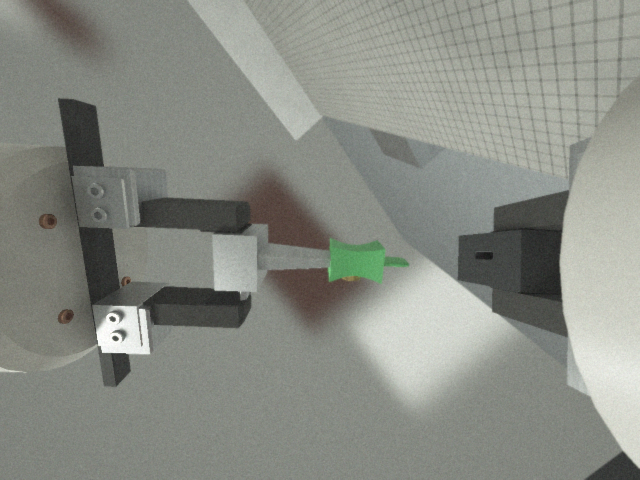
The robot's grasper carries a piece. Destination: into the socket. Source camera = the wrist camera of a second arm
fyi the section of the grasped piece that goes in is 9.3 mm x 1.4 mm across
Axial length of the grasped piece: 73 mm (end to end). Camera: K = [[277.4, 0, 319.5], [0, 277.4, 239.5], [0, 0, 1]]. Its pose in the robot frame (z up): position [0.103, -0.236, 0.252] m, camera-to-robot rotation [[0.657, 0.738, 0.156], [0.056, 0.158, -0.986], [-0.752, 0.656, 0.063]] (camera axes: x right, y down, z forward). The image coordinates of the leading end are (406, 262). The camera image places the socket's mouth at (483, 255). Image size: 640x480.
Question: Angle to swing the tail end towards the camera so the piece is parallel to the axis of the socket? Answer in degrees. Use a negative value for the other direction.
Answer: 2.5
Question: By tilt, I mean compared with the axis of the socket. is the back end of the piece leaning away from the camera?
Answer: yes
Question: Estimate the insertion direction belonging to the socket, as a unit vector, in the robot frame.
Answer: [0.70, 0.00, -0.71]
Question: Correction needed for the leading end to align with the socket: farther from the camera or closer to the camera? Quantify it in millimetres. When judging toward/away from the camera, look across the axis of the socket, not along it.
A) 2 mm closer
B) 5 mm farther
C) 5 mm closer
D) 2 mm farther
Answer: C
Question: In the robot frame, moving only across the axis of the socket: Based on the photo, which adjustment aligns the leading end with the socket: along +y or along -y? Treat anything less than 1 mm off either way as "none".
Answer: +y
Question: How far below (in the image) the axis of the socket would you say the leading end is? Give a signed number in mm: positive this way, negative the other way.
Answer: 4
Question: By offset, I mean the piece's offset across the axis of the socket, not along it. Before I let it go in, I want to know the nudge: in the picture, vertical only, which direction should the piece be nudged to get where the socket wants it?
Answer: Up
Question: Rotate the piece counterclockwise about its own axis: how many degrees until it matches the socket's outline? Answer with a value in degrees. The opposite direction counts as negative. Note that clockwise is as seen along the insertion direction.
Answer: 16.2
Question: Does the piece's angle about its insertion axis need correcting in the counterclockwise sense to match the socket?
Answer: Yes.
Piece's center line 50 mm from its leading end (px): (281, 256)
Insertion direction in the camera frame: [1.00, 0.05, 0.06]
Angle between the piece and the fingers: 0.0 degrees
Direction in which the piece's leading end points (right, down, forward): [1.00, 0.05, 0.02]
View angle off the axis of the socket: 55.8 degrees
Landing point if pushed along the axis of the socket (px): (474, 265)
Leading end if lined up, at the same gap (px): (411, 252)
